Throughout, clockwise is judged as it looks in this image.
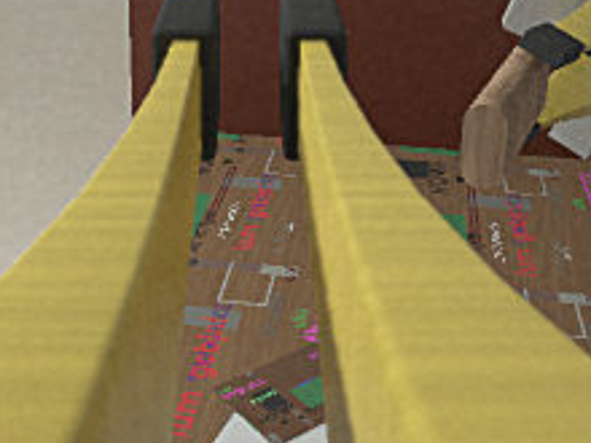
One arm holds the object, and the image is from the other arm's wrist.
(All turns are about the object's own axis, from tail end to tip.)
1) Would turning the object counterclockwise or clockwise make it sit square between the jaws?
Clockwise
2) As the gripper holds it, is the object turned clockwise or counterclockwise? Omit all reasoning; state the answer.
Counterclockwise
